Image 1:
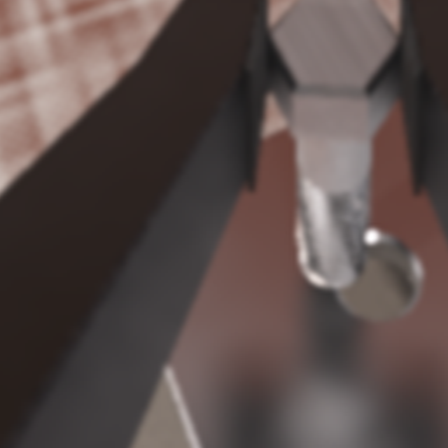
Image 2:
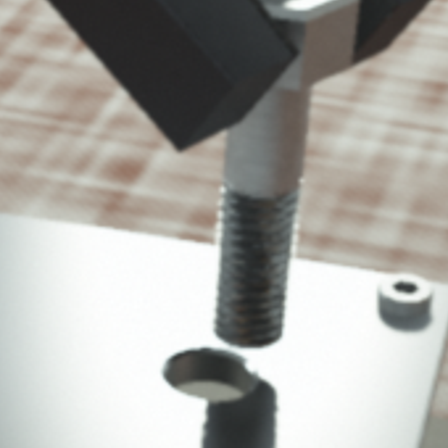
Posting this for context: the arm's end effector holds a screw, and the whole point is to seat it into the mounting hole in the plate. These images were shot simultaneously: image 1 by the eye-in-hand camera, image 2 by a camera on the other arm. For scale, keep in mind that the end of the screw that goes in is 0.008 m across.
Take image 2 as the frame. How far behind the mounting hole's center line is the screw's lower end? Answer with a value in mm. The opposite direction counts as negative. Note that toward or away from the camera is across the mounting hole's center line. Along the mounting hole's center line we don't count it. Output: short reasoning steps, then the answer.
Image 2: lower end at [247, 331], mounting hole at [209, 372]
Image 1: lower end at [334, 255], mounting hole at [377, 276]
Let g be the gap along the axis, d the offset away from image 2's camera, and s the offset to the right in image 2
s ≈ 3.5 mm
In image 2 it looks 4.5 mm out along the axis: 0.83 g + 0.56 d - 0.01 s = 4.5
In image 1 it looks 1.8 mm out along the axis: 0.49 g - 0.56 d + 0.66 s = 1.8
Solving: g = 3.0 mm, d = 3.6 mm
Final answer: 3.6
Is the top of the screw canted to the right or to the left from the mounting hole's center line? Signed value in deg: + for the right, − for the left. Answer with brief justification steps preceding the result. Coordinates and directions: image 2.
Lower end at [247, 331]
30 mm back along its center line: [273, 62]
If it were straight, that would be at [273, 62]
The difference has a component of 0.0 px to the left
At about 10.77 px/mm, that's 0.0 / 10.77 = 0.0 mm
Its top leans asin(0.0 / 30) = 0° that way
Final answer: 0
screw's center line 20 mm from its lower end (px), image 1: [334, 148]
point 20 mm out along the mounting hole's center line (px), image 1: [380, 171]
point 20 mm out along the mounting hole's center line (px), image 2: [223, 201]
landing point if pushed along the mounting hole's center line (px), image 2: [245, 356]
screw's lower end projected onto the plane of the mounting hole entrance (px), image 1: [334, 270]
